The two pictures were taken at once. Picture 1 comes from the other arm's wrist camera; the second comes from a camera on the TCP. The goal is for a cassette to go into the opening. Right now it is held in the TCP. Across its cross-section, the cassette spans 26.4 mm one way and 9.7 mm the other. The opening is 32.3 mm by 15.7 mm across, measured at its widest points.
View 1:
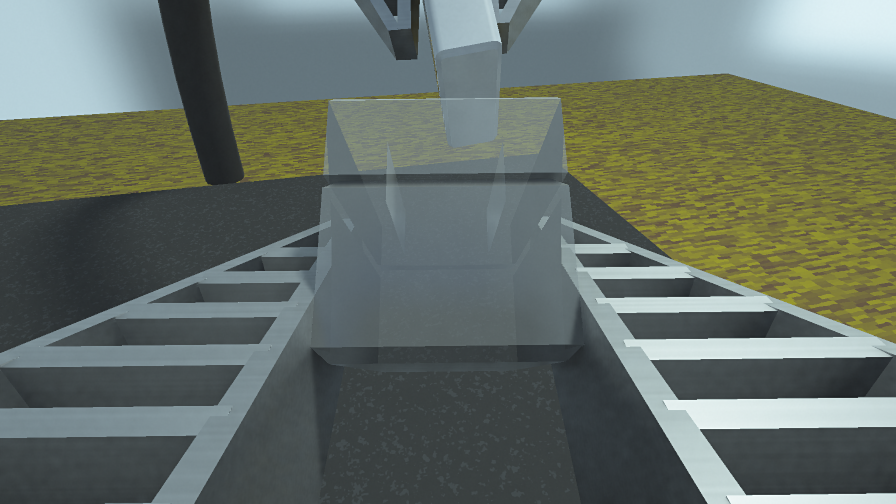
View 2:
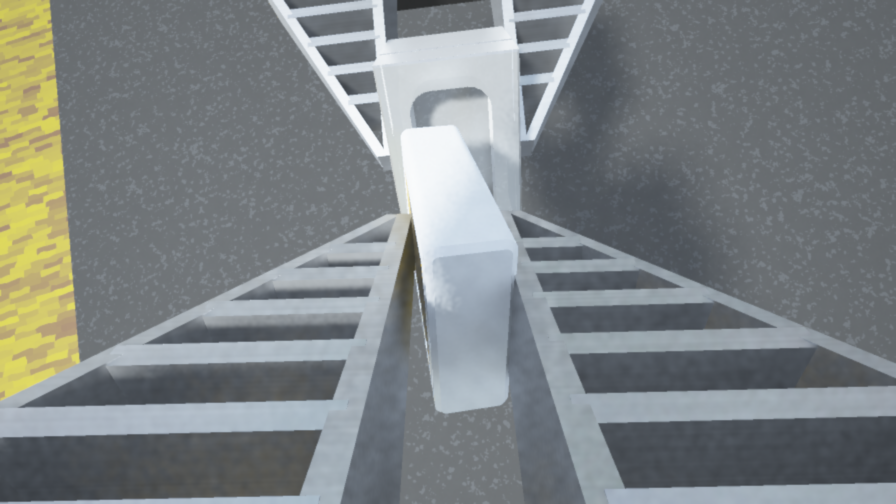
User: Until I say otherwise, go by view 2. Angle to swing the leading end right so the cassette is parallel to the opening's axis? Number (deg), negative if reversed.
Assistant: 8

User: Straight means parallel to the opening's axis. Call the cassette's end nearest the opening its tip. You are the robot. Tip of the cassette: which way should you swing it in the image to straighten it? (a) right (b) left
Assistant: a
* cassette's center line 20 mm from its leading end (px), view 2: (450, 259)
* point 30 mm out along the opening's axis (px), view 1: (443, 26)
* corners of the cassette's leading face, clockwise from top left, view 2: (404, 132), (454, 128), (457, 250), (415, 255)

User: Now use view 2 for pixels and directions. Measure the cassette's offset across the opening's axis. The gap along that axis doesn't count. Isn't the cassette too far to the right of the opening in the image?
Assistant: No

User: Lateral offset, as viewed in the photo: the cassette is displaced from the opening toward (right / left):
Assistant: Left
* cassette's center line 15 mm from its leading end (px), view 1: (457, 34)
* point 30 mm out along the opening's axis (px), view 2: (461, 250)
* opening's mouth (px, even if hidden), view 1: (445, 178)
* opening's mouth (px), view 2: (456, 169)
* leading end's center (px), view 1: (471, 106)
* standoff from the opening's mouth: 13 mm
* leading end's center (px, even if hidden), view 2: (433, 197)
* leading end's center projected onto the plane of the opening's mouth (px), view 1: (473, 176)
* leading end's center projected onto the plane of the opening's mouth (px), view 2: (434, 168)

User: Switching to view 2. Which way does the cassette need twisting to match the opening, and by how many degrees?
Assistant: Counterclockwise, 4°

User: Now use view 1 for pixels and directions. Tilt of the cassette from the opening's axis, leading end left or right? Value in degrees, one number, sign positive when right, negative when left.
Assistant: 8
